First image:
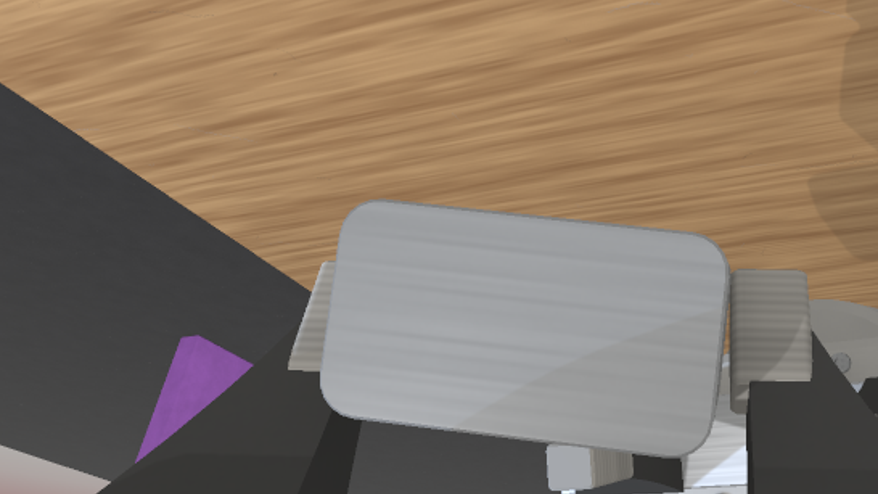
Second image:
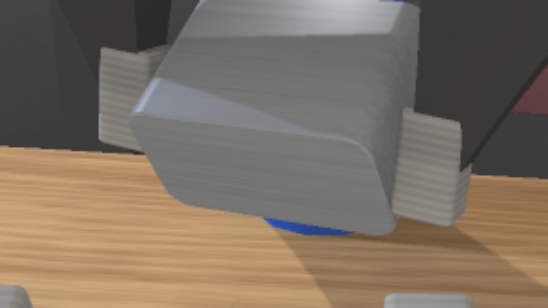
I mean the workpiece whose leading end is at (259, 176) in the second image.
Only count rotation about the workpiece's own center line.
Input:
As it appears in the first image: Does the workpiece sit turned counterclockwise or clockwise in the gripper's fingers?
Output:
Clockwise
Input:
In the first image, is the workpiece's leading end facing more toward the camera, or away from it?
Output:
Away
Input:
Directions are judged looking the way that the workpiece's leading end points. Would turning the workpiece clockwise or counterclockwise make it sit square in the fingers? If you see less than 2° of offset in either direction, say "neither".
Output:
Counterclockwise
